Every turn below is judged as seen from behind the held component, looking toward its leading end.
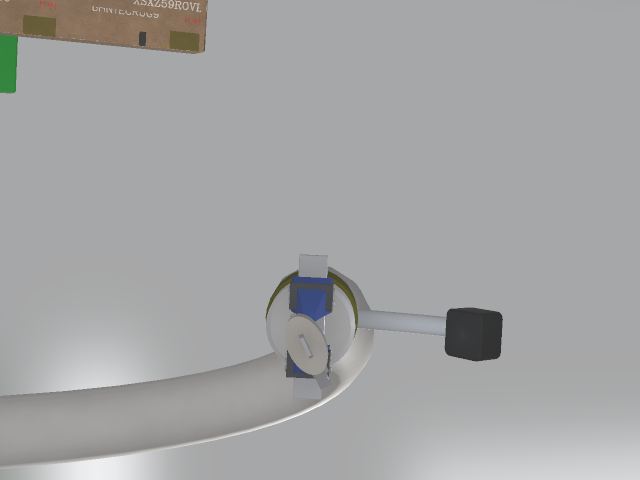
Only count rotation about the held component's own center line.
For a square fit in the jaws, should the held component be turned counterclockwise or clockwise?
Counterclockwise

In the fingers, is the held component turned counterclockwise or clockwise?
Clockwise
